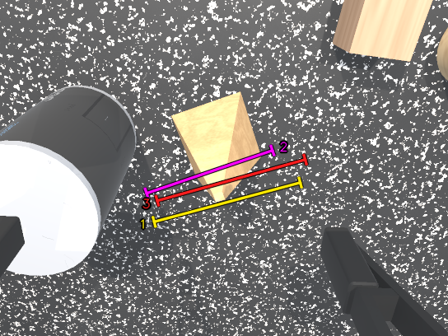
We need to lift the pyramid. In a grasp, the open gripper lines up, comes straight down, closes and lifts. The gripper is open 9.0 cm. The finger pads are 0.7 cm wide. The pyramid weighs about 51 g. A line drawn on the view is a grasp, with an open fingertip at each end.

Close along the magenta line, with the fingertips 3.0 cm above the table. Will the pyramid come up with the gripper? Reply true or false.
true
